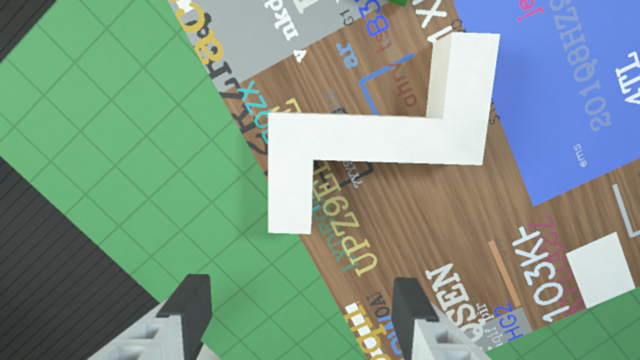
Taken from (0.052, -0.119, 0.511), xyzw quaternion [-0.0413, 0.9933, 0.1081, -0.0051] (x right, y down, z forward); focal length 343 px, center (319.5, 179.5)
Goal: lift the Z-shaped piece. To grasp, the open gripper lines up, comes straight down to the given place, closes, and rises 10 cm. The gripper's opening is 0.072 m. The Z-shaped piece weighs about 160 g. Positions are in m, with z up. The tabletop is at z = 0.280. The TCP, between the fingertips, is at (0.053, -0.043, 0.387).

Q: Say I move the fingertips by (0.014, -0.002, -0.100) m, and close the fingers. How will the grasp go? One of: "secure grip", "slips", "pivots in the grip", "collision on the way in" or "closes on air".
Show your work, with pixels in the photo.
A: Open fingertips: (236, 212) and (342, 214)
Their height above the table: 0.007 m
Way in: clear.
The fingers overlap it by 0.025 m from their tips.
Width at the pads: 0.025 m
Once gripped, the pads press on it head-on.
Weight: about 160 g
Center of mass: (372, 136), 0.074 m horizontally from the middle of where it's gripped
The pads can hold that.
Answer: secure grip

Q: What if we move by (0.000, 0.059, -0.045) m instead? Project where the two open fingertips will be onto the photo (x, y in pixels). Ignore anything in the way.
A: (234, 346) and (362, 348)

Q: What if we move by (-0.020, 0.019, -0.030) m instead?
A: (270, 301) and (415, 304)

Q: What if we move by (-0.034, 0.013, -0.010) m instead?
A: (296, 317) and (460, 320)

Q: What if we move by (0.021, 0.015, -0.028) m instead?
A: (186, 289) and (334, 291)
